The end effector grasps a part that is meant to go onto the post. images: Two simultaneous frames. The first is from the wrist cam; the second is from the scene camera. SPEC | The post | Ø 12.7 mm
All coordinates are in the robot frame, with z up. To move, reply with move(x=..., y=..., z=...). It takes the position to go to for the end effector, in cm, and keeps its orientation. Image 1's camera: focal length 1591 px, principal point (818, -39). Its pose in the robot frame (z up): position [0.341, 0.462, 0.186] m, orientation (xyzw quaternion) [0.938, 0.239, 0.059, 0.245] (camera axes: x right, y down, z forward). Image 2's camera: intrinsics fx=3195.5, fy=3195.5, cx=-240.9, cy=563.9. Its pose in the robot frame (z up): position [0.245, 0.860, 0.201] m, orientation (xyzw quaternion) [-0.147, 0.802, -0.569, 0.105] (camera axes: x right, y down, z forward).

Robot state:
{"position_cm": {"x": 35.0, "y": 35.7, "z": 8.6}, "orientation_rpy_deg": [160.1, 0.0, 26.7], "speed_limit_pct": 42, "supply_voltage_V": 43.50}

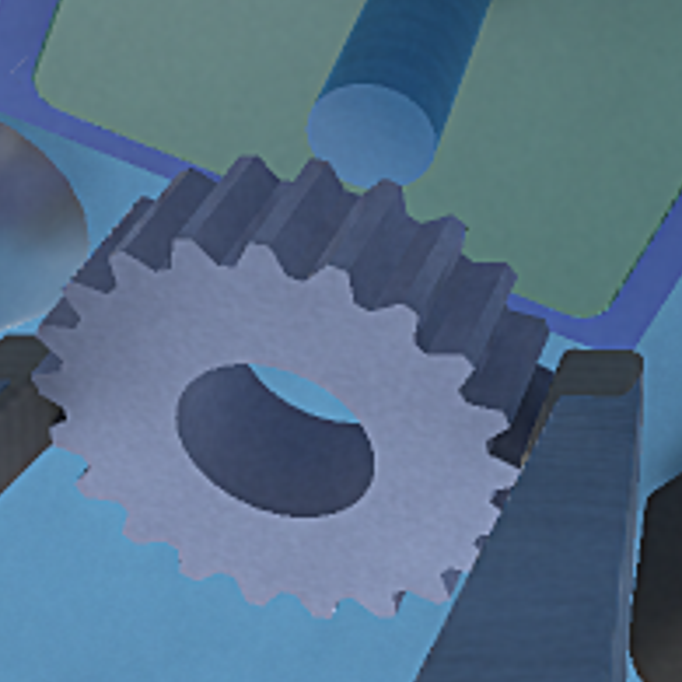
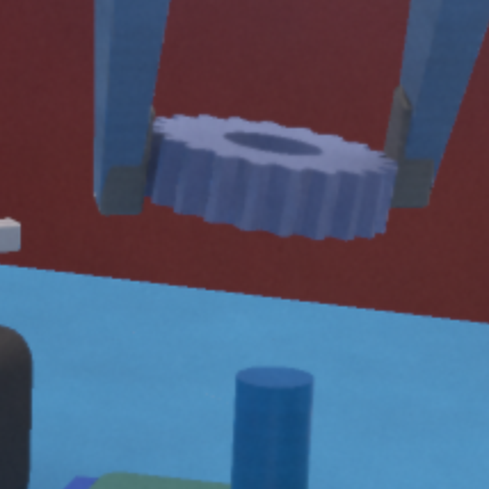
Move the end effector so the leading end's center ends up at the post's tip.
move(x=34.6, y=35.7, z=5.8)
